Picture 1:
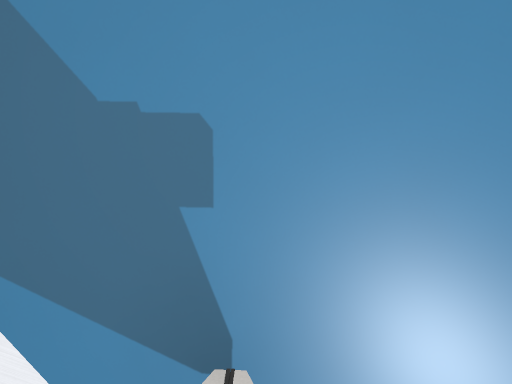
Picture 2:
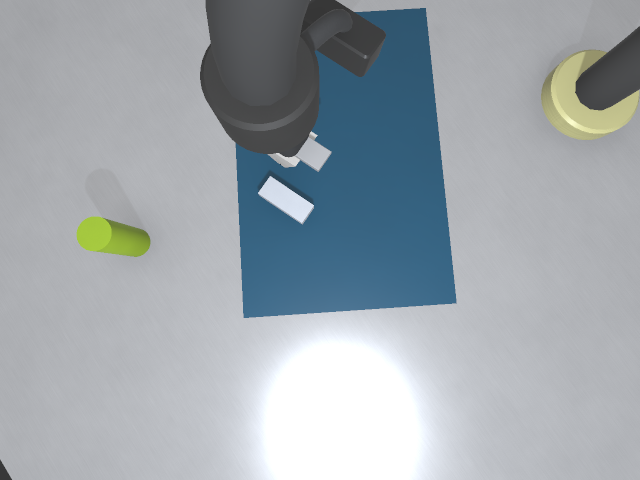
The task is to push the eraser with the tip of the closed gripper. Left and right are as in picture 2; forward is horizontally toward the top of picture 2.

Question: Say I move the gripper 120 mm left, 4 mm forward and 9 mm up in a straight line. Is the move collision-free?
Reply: Yes.
